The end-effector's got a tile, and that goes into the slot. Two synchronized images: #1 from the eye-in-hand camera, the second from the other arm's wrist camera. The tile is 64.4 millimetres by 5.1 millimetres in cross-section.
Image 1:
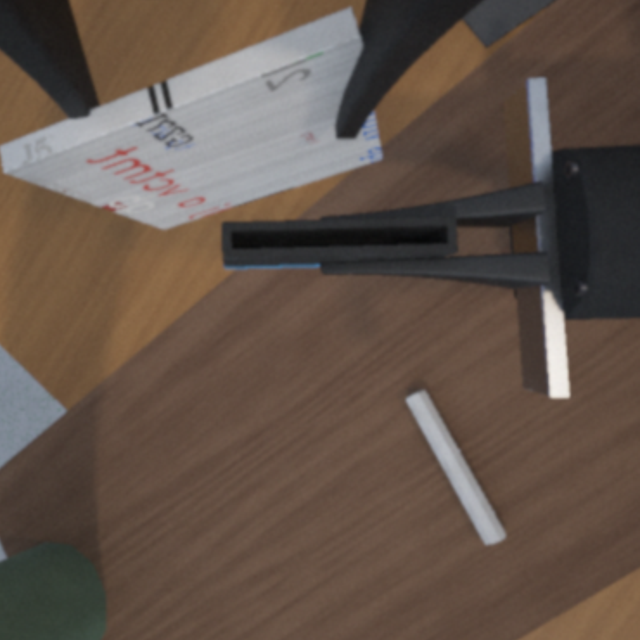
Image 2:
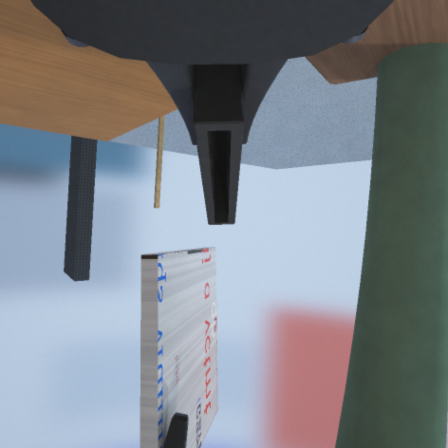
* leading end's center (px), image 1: [265, 187]
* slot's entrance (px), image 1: [339, 237]
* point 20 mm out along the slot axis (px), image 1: [352, 227]
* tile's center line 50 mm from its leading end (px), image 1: [207, 136]
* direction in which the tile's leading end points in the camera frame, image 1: [0.30, 0.09, 0.95]
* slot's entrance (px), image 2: [220, 189]
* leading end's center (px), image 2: [187, 249]
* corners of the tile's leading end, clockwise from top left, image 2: [141, 254], [205, 247], [215, 247], [158, 254]
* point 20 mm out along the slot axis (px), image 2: [222, 249]
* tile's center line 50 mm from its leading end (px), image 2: [188, 390]
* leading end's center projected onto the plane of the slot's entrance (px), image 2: [188, 215]
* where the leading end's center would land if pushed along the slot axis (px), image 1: [263, 197]

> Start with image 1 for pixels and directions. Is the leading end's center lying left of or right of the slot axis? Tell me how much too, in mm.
left, 22.8 mm

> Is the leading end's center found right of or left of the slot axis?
left

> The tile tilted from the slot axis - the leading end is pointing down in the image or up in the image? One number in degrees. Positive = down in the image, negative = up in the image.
0

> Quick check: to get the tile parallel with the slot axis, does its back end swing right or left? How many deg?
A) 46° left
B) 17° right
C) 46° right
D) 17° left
B

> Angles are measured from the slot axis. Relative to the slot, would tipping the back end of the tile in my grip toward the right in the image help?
Yes

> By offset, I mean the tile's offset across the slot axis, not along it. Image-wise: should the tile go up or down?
Down

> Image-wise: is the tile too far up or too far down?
Too far up

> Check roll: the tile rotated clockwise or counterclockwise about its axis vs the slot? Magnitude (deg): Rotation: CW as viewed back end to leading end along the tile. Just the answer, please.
counterclockwise, 13°

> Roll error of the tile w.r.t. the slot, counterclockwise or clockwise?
counterclockwise

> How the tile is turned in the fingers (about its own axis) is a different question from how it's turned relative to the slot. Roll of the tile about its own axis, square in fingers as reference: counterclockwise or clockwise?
counterclockwise
